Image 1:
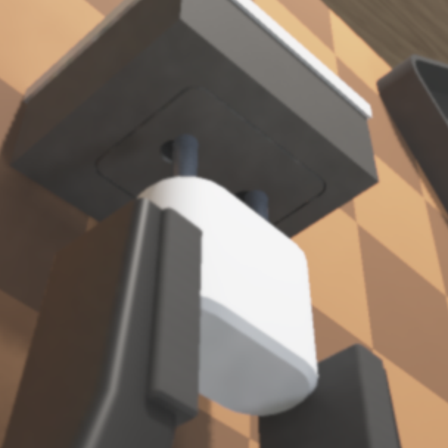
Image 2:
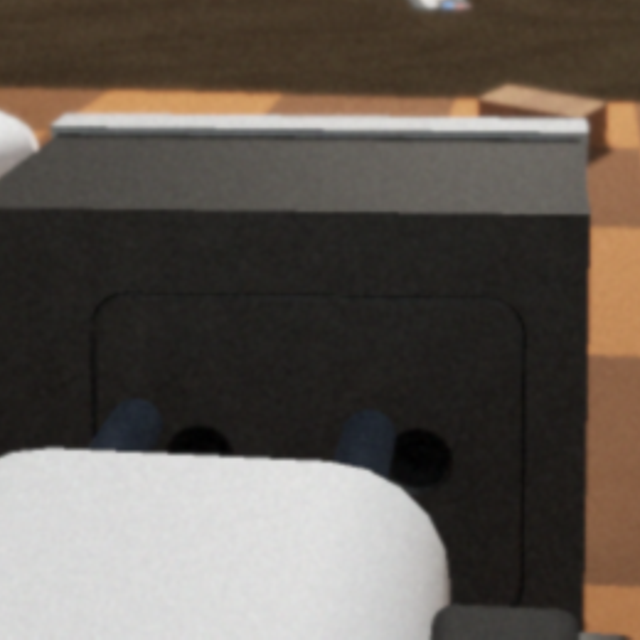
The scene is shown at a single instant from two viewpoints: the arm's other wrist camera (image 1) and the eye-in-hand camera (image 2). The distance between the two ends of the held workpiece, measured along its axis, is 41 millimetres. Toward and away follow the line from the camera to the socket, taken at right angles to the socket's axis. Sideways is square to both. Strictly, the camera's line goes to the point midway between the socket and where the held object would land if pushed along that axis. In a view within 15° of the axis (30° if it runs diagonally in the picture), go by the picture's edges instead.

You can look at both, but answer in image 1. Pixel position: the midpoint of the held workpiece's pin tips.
(221, 169)

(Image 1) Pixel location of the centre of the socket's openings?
(211, 177)

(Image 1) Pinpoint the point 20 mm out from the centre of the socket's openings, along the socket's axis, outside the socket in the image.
(209, 256)

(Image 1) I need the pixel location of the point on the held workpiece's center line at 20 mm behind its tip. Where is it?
(221, 252)

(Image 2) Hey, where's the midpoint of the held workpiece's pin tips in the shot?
(253, 425)

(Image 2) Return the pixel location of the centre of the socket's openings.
(308, 460)

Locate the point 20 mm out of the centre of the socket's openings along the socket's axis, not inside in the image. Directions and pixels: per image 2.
(250, 638)

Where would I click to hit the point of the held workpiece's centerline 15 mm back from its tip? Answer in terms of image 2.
(199, 553)

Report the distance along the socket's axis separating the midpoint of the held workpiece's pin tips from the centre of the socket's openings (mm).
5.0

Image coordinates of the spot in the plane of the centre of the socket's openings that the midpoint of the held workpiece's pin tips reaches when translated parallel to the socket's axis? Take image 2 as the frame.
(268, 391)

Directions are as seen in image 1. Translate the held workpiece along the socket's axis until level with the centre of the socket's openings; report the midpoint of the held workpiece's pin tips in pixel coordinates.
(221, 151)

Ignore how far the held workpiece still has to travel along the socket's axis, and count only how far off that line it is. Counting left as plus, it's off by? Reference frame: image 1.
-1.9 mm

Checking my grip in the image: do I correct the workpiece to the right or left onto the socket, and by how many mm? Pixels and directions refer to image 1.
Left, 1.9 mm

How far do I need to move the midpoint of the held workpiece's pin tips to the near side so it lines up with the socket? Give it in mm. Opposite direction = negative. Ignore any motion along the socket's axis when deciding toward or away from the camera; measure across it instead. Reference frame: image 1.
-6.9

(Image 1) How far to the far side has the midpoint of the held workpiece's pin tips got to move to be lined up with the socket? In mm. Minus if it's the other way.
6.9

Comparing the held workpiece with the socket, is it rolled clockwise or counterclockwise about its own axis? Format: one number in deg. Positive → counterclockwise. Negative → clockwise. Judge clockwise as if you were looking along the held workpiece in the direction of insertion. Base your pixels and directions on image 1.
-2

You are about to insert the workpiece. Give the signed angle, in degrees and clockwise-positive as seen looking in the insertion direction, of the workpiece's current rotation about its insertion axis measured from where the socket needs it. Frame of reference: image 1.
+2°

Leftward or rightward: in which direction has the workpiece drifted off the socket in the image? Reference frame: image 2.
Leftward

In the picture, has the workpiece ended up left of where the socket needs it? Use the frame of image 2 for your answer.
Yes
